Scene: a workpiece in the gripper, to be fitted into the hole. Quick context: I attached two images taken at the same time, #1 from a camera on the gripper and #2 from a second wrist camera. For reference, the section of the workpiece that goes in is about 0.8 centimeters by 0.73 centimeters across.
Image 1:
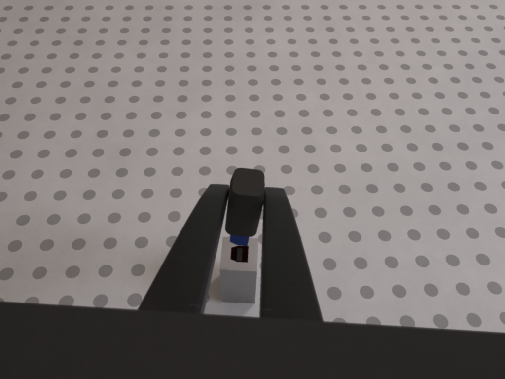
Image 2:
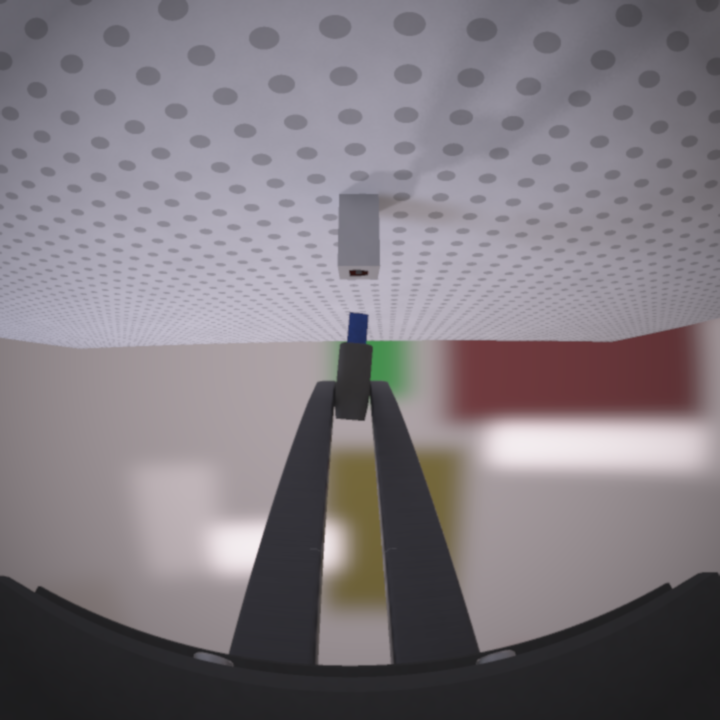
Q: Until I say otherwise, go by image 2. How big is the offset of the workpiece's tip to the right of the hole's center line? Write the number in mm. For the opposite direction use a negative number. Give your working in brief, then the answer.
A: Leading end at [359, 315], hole at [358, 273]
Gap along the axis ≈ 18.0 mm
Pushed straight in, it lands at [358, 271]
Its miss has a component of 0.2 px right
Scale that way ≈ 2.51 px/mm
Offset = 0.2 / 2.51 = 0.1 mm
=> +0.1
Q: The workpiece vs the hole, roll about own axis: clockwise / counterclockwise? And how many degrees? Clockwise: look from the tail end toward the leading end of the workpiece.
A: clockwise, 1°
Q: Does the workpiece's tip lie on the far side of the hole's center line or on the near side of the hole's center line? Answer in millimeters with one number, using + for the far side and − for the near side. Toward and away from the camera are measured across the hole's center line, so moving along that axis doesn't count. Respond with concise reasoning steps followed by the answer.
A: Image 2: leading end at [359, 315], hole at [358, 273]
Image 1: leading end at [239, 236], hole at [239, 253]
Let g be the gap along the axis, d the offset away from image 2's camera, and s the offset to the right in image 2
s ≈ 0.1 mm
In image 2 it looks 16.2 mm out along the axis: 0.95 g + 0.32 d = 16.2
In image 1 it looks 6.9 mm out along the axis: 0.51 g + 0.86 d + 0.04 s = 6.9
Solving: g = 17.9 mm, d = -2.6 mm
=> -2.6
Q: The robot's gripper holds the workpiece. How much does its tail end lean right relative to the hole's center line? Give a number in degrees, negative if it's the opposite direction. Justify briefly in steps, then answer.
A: Leading end at [359, 315]
30 mm back along its center line: [352, 393]
If it were straight, that would be at [359, 394]
The difference has a component of 6.7 px left
At about 2.68 px/mm, that's 6.7 / 2.68 = 2.5 mm
Its tail end leans asin(2.5 / 30) = 5° that way, so its leading end points right
=> -5
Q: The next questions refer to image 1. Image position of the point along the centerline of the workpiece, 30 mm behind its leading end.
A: [245, 197]
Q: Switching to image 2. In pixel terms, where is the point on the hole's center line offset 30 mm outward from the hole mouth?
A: [358, 347]
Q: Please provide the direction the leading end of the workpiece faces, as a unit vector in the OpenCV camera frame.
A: [0.08, -0.99, 0.14]
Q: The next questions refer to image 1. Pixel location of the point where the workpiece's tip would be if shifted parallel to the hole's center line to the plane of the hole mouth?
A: [239, 258]
